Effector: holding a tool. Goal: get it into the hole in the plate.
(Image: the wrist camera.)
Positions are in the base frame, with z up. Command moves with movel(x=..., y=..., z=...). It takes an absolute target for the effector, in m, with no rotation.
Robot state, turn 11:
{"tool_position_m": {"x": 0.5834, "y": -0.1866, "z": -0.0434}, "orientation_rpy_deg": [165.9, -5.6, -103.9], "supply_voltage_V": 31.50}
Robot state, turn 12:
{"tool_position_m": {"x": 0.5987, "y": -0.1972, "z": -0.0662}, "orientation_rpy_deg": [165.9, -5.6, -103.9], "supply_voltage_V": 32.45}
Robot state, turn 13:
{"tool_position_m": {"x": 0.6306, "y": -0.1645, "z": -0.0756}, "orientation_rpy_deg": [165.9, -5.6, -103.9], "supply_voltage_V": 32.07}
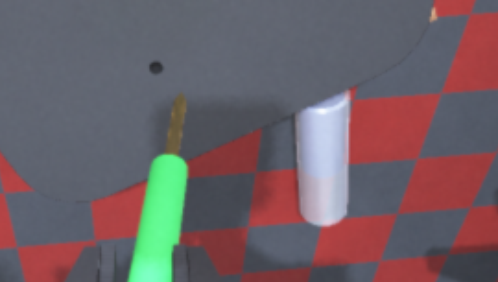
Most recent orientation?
[165.9, -5.6, -103.9]
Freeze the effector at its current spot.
movel(x=0.6306, y=-0.1645, z=-0.0756)
